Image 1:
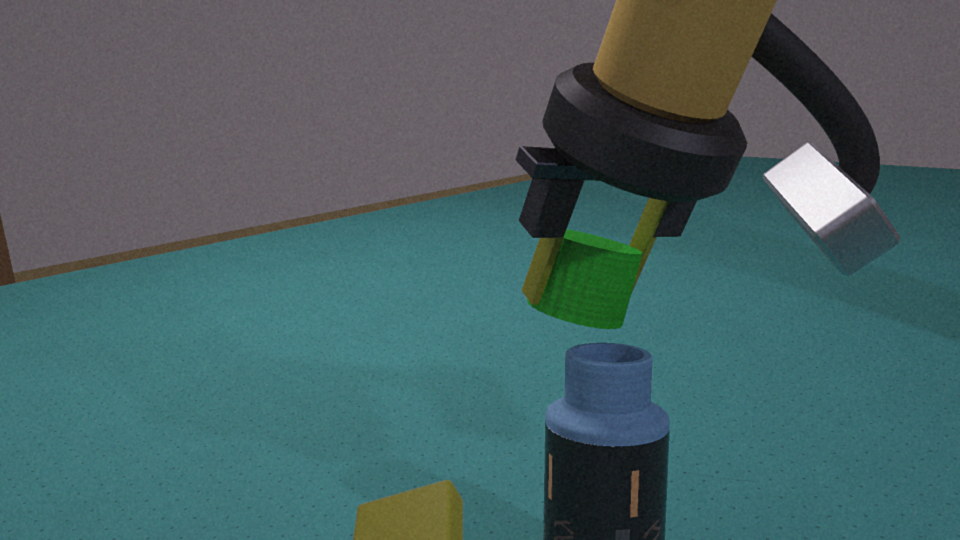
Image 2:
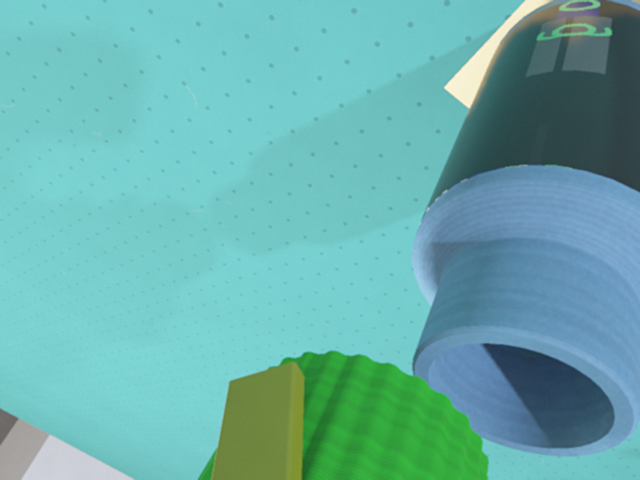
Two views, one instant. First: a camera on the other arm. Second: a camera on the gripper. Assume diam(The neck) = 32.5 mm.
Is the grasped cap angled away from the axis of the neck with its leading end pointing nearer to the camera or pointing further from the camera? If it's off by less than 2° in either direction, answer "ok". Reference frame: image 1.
ok
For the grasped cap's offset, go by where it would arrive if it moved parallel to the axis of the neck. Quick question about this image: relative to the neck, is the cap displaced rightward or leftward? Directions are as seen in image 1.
It's displaced leftward.
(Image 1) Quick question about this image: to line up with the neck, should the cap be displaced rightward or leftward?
It should be displaced rightward.
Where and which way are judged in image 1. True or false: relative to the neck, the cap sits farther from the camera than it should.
True
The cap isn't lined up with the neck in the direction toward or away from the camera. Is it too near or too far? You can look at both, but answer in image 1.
Too far
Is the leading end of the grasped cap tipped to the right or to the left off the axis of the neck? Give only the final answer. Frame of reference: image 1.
Left
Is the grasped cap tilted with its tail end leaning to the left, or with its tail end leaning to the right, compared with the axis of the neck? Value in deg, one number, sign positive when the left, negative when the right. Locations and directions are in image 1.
-13.2
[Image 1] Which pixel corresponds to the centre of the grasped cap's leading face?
[574, 312]
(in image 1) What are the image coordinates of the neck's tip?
[608, 352]
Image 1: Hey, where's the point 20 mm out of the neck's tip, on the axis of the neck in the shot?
[610, 300]
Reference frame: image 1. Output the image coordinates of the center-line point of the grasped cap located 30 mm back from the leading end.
[593, 240]
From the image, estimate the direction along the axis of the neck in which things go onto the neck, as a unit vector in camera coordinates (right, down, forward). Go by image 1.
[0.00, 0.99, 0.16]
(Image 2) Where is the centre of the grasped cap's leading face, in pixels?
[362, 443]
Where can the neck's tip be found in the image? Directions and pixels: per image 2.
[514, 399]
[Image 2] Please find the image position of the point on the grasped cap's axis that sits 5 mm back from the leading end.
[352, 470]
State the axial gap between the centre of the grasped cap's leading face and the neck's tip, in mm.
11.4 mm
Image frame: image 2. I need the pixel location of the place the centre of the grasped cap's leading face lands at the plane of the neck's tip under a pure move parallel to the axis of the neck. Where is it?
[385, 384]
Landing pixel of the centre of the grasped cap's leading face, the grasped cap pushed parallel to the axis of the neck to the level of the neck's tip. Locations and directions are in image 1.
[573, 340]
